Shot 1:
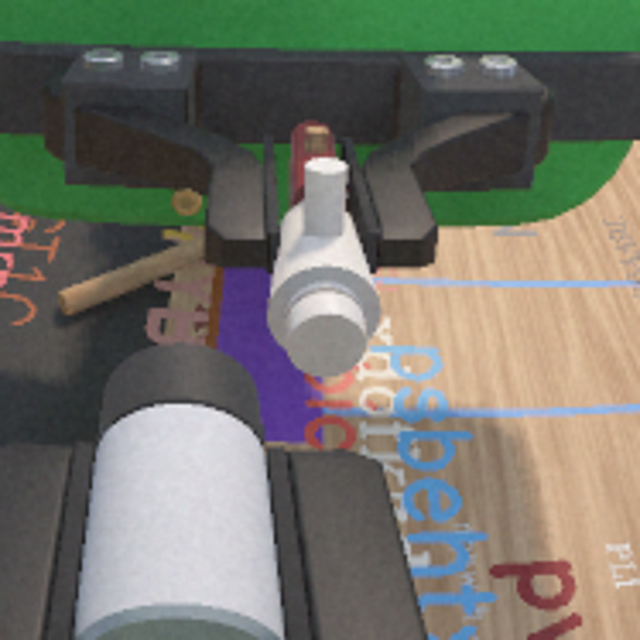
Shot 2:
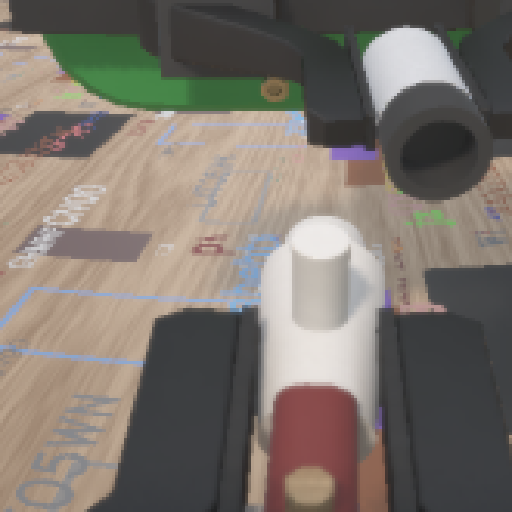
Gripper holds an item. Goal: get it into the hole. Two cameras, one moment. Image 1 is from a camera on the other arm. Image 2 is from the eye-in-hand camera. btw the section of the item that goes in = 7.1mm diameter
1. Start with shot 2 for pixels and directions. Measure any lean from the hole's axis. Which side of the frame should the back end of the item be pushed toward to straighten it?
Right

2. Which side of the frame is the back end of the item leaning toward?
Left

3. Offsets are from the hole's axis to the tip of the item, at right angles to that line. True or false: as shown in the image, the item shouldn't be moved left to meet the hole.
True

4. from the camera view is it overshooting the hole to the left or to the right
to the left
